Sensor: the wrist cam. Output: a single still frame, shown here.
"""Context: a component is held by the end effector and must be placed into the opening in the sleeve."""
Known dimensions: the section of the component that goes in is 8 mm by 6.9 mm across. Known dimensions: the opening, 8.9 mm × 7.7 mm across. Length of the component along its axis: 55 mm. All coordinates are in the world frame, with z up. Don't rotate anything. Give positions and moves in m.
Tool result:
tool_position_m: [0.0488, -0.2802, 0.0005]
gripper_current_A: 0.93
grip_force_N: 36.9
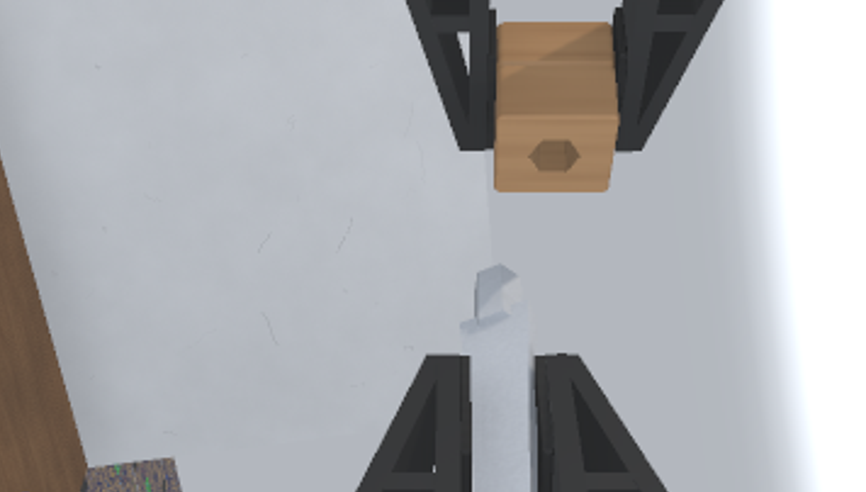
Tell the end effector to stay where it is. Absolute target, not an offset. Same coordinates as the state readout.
[0.0488, -0.2802, 0.0005]
